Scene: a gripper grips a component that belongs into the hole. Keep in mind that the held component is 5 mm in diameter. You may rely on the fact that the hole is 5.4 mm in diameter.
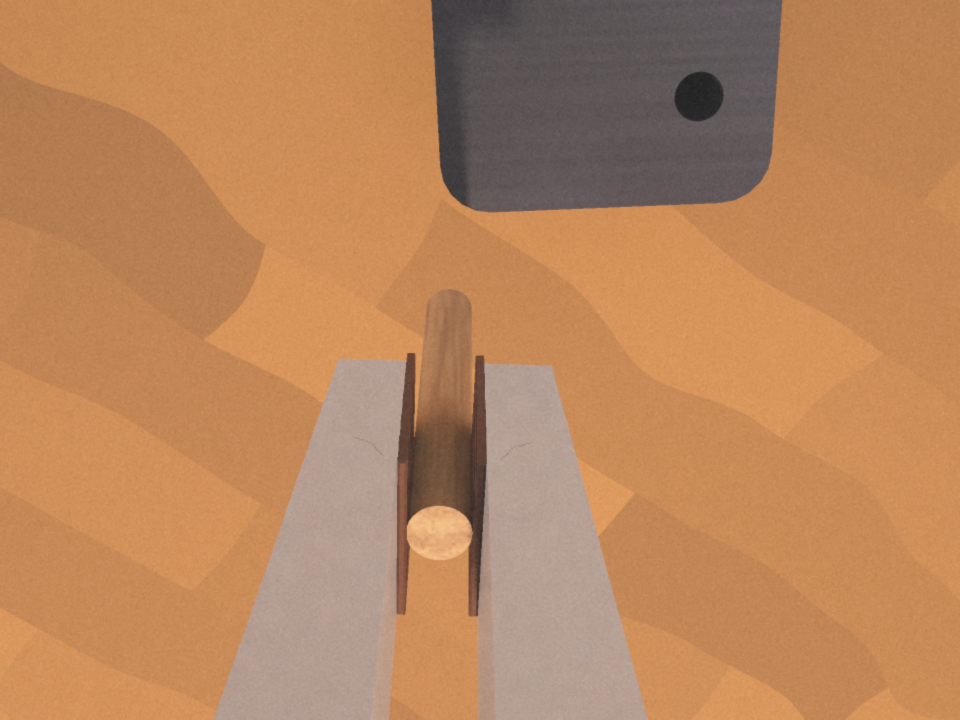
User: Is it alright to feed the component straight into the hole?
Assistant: Not yet. Tilt the component's rear end 3° closer to the camera, pivoting on its leading end. Shift the component 33.0 mm right and 11.0 mm closer to the camera. Then slide it straight in.
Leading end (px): (449, 310)
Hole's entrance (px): (699, 96)
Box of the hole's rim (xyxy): [674, 71, 723, 121]
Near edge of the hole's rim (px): (692, 73)
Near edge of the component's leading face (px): (441, 290)
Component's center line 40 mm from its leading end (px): (439, 522)
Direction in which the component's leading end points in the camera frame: [-0.01, -0.45, 0.89]
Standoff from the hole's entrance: 8.2 mm
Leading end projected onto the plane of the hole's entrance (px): (449, 284)
